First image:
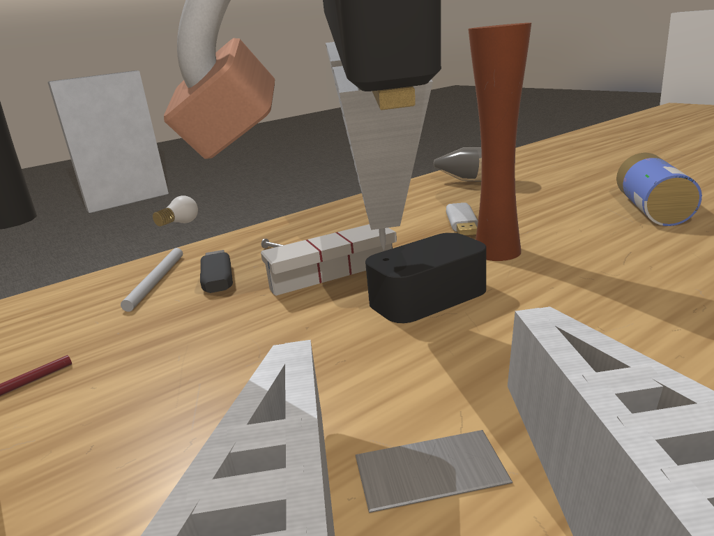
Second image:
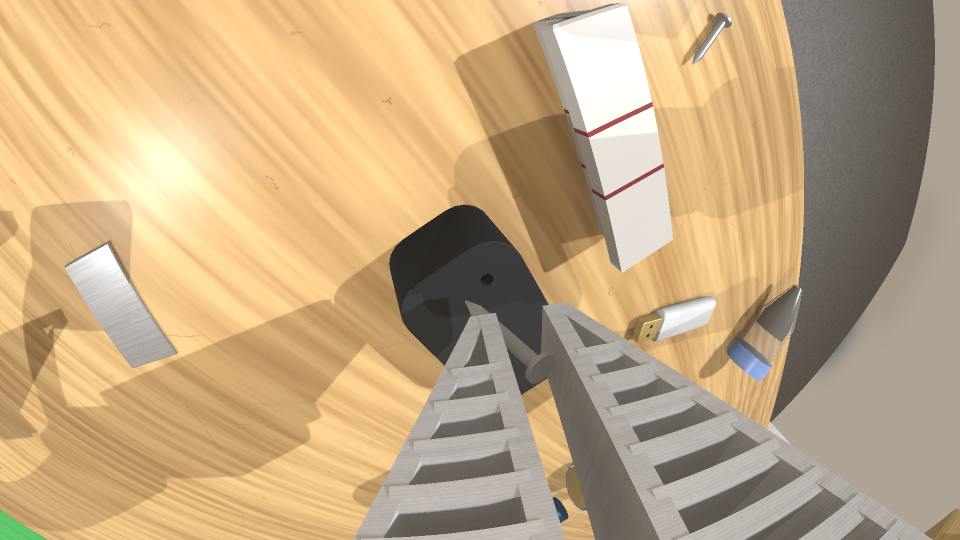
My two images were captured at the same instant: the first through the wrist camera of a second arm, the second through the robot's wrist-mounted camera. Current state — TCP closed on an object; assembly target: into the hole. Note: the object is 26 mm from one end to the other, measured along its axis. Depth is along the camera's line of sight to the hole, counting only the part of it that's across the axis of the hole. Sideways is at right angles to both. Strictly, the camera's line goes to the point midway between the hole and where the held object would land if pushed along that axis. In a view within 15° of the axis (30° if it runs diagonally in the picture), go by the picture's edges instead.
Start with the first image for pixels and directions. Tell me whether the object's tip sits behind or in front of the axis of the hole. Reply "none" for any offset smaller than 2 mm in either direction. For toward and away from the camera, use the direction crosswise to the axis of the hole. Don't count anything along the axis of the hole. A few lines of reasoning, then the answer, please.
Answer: The first image: leading end at (383, 250), hole at (385, 259)
The second image: leading end at (465, 301), hole at (486, 279)
Let g be the gap along the axis, d the offset away from the first image's camera, and s the offset to the right in the first image
s ≈ -0.7 mm
In the first image it looks 4.5 mm out along the axis: 0.92 g + 0.39 d = 4.5
In the second image it looks -6.7 mm across the axis (right is positive): 0.87 d - 0.49 s = -6.7
Solving: g = 8.3 mm, d = -8.1 mm
So: In front

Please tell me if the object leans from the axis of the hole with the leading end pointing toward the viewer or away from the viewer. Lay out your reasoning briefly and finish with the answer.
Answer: Leading end at (383, 250)
10 mm back along its center line: (381, 229)
If it were straight, that would be at (382, 231)
The difference has a component of 2.0 px away from the viewer
At about 0.72 px/mm, that's 2.0 / 0.72 = 2.8 mm
Its tail end leans asin(2.8 / 10) = 16° that way, so its leading end points toward the viewer
So: Toward

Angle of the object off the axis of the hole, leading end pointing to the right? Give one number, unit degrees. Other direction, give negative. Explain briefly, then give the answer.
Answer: Leading end at (383, 250)
10 mm back along its center line: (381, 229)
If it were straight, that would be at (382, 231)
The difference has a component of 0.2 px to the left
At about 2.08 px/mm, that's 0.2 / 2.08 = 0.1 mm
Its tail end leans asin(0.1 / 10) = 1° that way, so its leading end points to the right
So: 1

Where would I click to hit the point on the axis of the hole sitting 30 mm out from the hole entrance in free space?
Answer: (381, 202)

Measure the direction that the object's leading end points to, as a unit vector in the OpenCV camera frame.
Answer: [0.10, 0.99, 0.13]

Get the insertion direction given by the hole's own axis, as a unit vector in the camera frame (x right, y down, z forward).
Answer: [0.09, 0.91, 0.40]

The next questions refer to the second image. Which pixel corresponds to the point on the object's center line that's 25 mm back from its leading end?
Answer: (538, 366)

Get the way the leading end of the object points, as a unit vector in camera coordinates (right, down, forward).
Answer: [-0.57, -0.43, 0.70]

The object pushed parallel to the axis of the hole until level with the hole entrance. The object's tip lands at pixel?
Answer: (456, 281)

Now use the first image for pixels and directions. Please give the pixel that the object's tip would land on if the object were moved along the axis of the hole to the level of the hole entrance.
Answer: (385, 266)
